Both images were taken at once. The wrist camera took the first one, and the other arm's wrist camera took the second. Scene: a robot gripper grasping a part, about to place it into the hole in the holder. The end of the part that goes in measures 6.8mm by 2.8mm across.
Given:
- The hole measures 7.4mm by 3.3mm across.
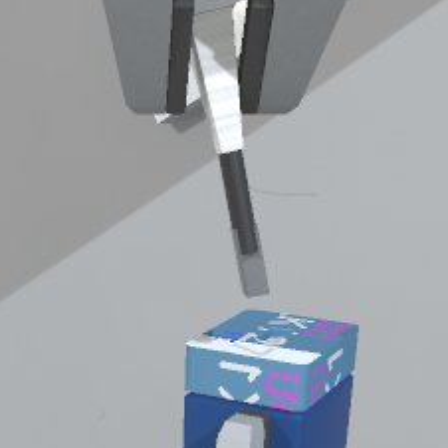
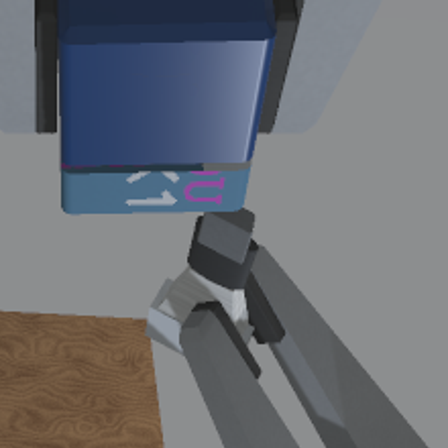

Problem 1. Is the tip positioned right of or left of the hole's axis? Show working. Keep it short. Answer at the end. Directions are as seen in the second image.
Tip at [233, 213], hole at [149, 157]
Gap along the axis ≈ 8.2 mm
Pushed straight in, it lands at [242, 163]
Its miss has a component of 92.4 px right
Scale that way ≈ 8.4 px/mm
Offset = 92.4 / 8.4 = 11.0 mm
So: right
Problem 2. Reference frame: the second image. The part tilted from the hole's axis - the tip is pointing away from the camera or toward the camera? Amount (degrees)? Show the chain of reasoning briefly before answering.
Tip at [233, 213]
20 mm back along its center line: [212, 283]
If it were straight, that would be at [214, 315]
The difference has a component of 28.6 px away from the camera
At about 5.57 px/mm, that's 28.6 / 5.57 = 5.1 mm
Its back end leans asin(5.1 / 20) = 15° that way, so its tip points toward the camera
So: toward, 15 degrees
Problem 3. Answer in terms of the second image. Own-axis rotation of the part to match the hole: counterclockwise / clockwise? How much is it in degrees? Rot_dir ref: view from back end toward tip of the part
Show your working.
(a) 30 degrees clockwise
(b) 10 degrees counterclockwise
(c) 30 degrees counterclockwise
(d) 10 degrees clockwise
Across its tip, its midline runs from [210, 201] to [256, 225]
Matched to the hole, that would run from [206, 213] to [259, 213]
So it's rolled about 30° counterclockwise
So: a
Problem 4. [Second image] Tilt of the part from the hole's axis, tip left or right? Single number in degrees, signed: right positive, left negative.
2
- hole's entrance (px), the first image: [274, 334]
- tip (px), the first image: [255, 293]
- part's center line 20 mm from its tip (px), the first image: [224, 124]
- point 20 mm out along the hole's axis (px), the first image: [285, 181]
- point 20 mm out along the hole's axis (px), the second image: [140, 270]
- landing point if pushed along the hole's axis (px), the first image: [251, 356]
